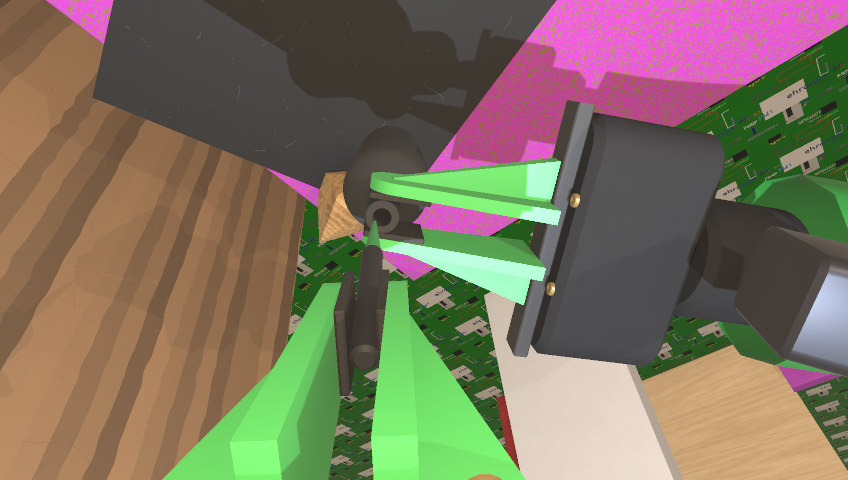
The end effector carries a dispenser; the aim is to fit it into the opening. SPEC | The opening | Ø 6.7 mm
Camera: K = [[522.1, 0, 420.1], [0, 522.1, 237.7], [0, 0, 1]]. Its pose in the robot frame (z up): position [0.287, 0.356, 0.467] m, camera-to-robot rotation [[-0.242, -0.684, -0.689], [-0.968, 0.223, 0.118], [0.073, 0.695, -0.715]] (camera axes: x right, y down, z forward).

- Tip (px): [374, 221]
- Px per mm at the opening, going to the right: 2.9
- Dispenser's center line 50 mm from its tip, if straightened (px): [363, 278]

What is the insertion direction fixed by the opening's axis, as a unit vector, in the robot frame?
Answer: [-0.43, 0.07, -0.90]

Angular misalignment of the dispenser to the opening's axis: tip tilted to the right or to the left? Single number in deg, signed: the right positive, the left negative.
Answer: -2

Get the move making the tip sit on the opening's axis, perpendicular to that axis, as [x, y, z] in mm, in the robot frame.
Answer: [-0.6, -2.1, 0.1]
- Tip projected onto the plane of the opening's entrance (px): [375, 217]
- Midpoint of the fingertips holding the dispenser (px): [369, 307]
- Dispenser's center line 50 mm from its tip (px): [369, 294]

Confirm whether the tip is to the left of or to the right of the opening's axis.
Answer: Left
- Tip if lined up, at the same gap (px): [381, 221]
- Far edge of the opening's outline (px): [380, 226]

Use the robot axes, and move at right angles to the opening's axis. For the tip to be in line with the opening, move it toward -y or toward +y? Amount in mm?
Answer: -y, 2.1 mm

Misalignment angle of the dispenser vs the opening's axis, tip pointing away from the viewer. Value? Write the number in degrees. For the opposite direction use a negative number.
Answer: -4

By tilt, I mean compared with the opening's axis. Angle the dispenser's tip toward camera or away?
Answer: away
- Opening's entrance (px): [381, 217]
